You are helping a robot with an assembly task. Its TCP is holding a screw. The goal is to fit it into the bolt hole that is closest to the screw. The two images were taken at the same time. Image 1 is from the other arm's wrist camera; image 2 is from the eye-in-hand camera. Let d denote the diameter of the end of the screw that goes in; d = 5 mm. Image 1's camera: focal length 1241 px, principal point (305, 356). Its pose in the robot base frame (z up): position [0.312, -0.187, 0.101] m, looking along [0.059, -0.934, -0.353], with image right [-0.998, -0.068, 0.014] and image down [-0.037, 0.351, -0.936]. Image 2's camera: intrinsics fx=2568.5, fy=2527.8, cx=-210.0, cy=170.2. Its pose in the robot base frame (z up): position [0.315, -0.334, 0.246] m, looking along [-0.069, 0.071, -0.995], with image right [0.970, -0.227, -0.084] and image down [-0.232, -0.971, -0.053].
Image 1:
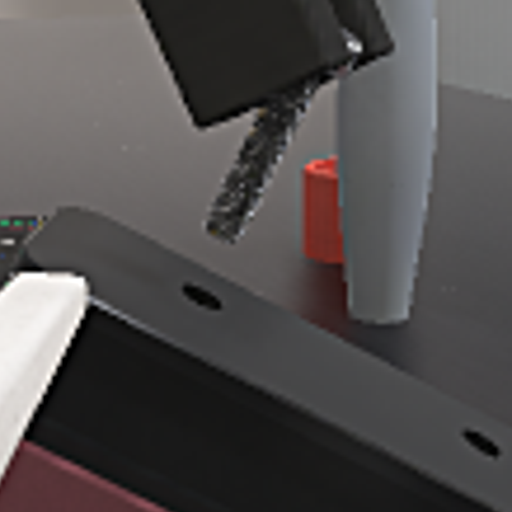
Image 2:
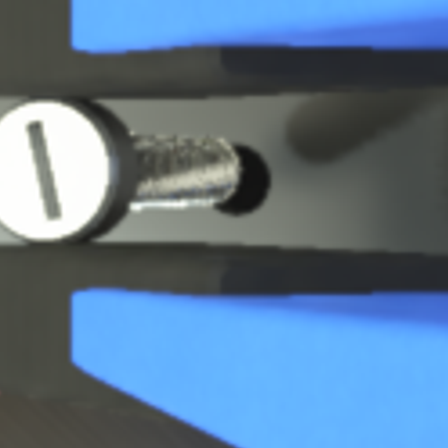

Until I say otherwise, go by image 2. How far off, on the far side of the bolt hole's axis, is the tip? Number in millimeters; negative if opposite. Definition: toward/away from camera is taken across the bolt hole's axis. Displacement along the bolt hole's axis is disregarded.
-1.5
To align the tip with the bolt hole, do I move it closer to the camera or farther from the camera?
farther
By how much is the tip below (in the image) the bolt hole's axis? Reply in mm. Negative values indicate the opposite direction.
-1.0
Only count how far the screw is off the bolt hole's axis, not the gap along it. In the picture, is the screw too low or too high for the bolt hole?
It's too high in the picture.
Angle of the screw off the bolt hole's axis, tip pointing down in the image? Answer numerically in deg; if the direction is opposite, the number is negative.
3
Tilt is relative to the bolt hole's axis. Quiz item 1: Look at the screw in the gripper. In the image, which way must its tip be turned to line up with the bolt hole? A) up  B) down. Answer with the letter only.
A
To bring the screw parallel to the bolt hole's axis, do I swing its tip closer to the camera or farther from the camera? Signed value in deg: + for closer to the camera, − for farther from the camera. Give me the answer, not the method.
1
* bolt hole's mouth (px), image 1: (202, 297)
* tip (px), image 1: (221, 232)
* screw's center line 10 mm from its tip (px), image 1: (258, 159)
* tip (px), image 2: (208, 170)
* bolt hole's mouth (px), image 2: (235, 180)
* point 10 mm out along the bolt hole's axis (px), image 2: (183, 188)
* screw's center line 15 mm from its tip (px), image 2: (122, 170)
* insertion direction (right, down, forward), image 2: [0.52, -0.06, 0.85]
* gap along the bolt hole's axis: 8.6 mm
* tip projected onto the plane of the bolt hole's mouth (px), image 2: (252, 163)
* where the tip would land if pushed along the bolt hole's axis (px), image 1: (189, 293)
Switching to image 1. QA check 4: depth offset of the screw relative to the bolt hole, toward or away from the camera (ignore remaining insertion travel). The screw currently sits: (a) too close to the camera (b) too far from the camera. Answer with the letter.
a
